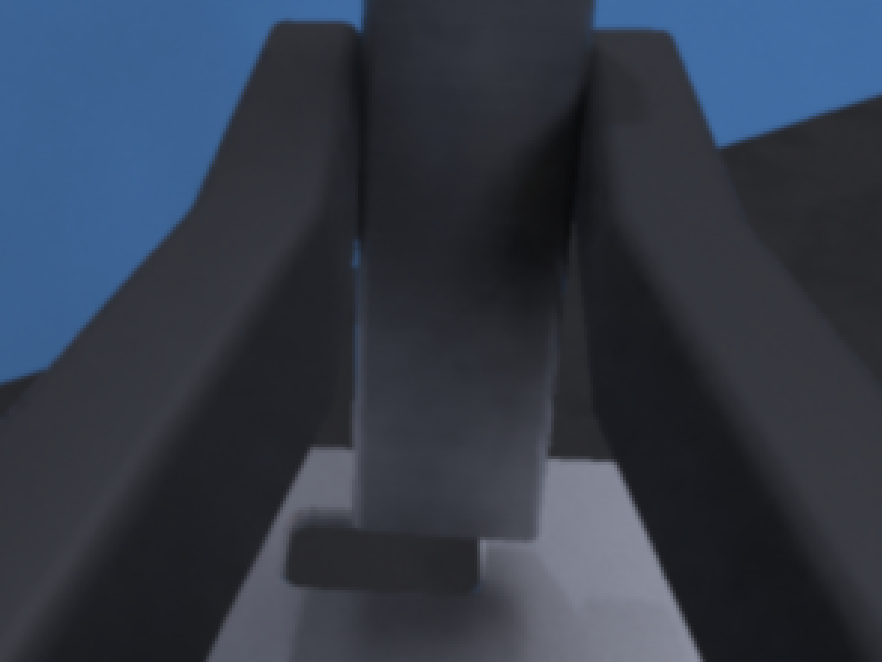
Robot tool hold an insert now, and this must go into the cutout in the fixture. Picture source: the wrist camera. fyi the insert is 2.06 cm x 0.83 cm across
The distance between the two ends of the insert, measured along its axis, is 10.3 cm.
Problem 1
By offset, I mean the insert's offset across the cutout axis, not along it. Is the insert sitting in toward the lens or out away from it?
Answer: in

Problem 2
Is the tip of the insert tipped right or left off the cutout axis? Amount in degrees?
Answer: left, 1°

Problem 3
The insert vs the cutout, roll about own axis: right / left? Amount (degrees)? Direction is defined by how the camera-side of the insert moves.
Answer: 0°

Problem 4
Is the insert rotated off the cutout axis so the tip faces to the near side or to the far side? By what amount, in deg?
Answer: 0°

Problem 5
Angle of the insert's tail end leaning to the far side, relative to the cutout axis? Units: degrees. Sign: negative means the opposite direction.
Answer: 0

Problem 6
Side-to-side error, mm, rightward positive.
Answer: 7 mm

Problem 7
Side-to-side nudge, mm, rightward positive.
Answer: -7 mm
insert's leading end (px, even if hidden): (445, 512)
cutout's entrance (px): (383, 550)
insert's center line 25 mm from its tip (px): (456, 338)
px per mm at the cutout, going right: 8.7
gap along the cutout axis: 8 mm
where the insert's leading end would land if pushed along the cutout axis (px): (444, 563)
